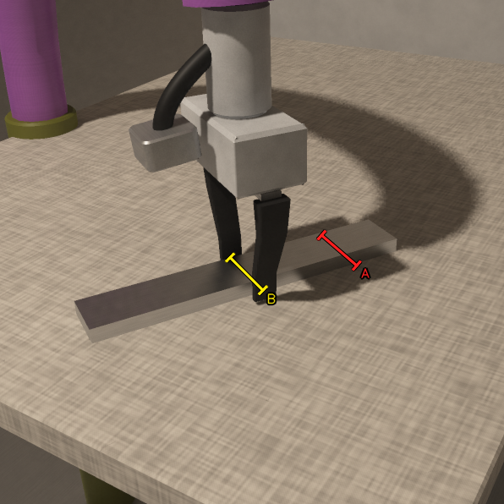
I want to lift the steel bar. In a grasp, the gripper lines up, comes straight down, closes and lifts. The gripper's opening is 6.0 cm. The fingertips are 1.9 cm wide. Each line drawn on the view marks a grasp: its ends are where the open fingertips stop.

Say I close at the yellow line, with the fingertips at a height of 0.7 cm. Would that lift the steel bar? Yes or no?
Yes
